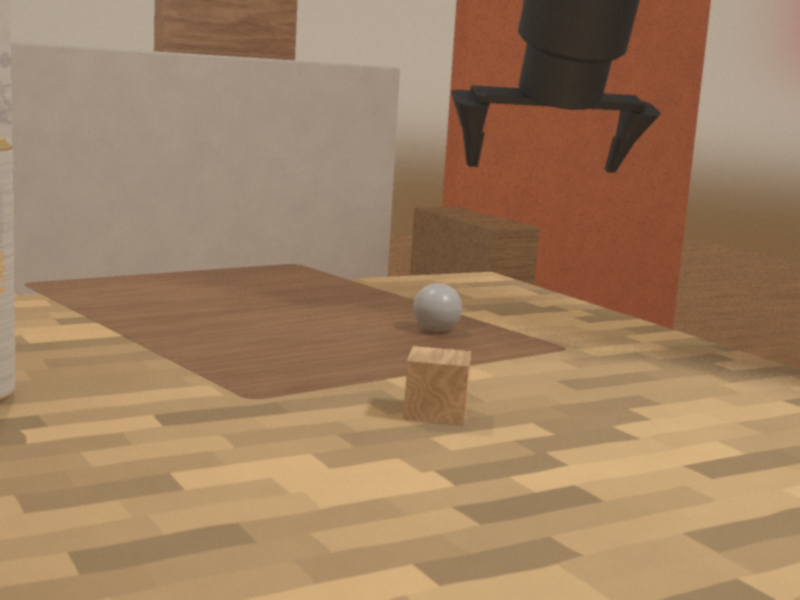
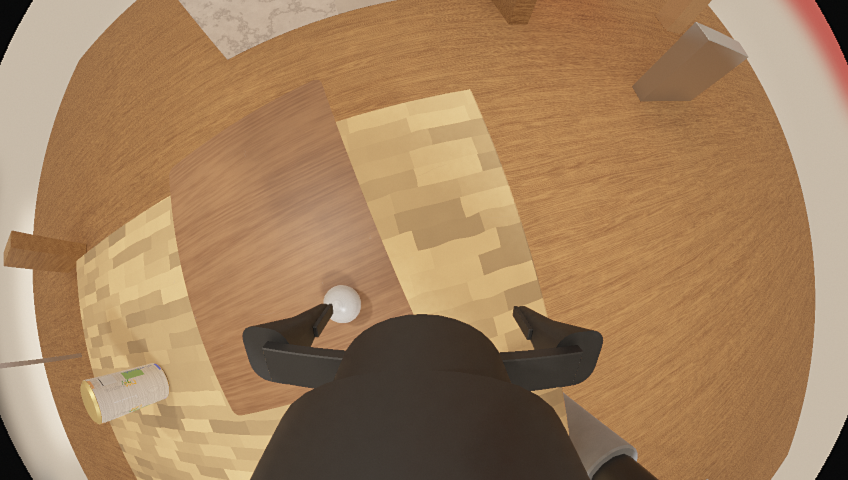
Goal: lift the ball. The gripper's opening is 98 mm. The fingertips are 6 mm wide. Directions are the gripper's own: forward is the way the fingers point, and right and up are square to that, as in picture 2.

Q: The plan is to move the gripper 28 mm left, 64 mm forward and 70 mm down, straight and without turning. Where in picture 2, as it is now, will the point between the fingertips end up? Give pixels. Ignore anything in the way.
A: [388, 349]

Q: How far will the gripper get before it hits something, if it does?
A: All the way

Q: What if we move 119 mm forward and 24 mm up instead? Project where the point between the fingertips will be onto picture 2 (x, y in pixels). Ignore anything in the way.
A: [424, 227]

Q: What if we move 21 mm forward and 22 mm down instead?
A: [422, 327]

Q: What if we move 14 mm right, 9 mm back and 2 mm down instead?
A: [451, 323]

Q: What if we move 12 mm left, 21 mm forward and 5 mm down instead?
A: [403, 302]
